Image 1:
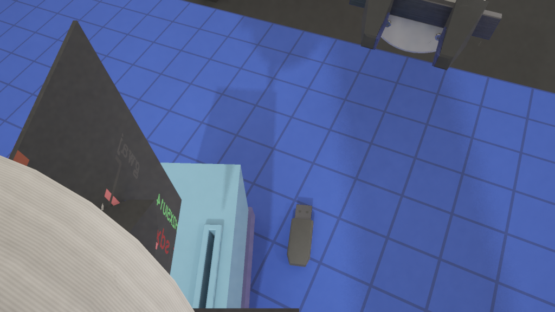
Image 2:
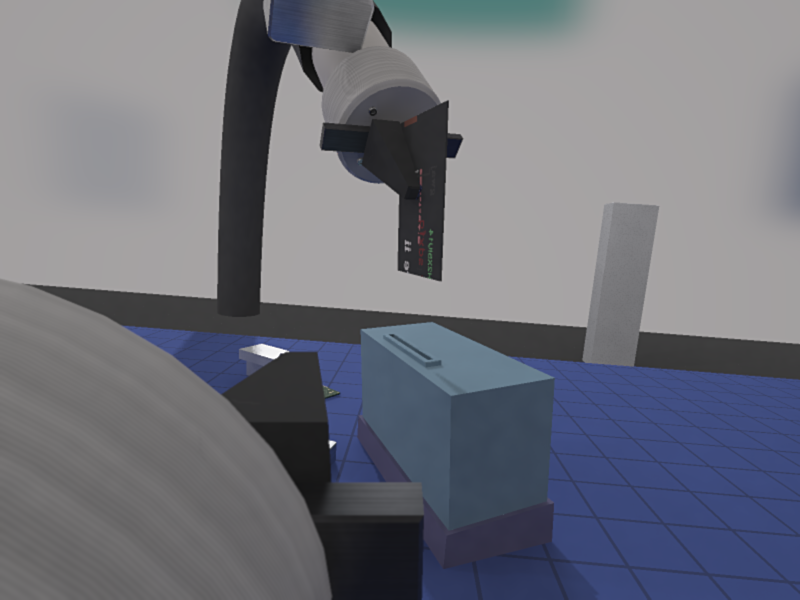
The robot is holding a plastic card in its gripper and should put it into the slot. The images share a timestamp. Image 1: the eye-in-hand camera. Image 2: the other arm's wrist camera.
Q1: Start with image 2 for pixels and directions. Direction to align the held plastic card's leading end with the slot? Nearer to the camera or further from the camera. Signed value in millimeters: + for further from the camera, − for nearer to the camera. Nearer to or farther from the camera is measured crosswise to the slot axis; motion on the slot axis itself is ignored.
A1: -3.3

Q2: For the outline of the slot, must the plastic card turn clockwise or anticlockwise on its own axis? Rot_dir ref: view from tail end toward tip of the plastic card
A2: clockwise

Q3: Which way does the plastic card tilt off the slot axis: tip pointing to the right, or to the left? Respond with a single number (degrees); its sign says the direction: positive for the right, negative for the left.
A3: -2

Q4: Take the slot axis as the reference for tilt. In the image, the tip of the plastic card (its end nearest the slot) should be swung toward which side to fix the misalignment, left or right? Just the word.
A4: right
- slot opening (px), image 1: (204, 287)
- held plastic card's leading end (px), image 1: (170, 266)
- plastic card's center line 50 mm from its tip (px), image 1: (114, 210)
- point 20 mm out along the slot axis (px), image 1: (196, 276)
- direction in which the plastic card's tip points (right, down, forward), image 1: [0.03, 0.53, 0.85]
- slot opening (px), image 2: (409, 345)
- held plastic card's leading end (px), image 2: (417, 275)
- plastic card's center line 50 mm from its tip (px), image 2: (420, 183)
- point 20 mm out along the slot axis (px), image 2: (409, 311)
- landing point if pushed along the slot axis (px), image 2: (417, 343)
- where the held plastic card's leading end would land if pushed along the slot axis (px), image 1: (192, 289)

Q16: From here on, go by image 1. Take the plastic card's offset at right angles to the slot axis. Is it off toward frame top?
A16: No

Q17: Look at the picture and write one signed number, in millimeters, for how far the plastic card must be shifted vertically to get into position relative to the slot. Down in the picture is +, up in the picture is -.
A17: -0.9 mm
